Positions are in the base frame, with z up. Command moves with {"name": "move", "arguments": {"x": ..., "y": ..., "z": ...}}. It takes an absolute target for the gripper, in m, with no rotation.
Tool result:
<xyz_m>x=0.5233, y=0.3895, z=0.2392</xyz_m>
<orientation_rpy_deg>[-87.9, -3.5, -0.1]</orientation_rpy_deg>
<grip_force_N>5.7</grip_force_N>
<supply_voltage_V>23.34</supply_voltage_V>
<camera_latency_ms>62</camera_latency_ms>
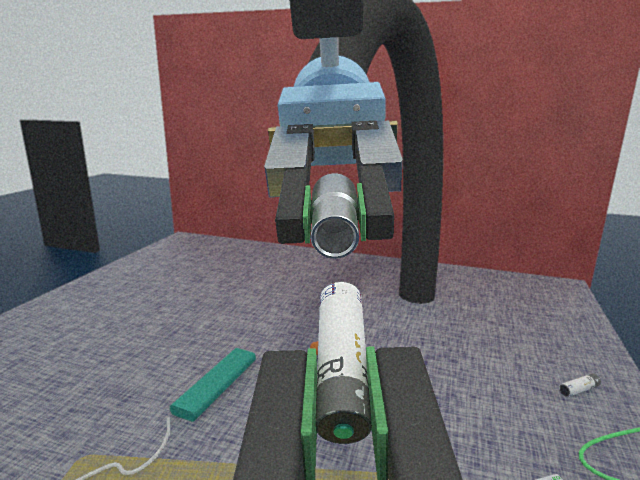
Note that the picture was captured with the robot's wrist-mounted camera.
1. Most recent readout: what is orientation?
[-87.9, -3.5, -0.1]
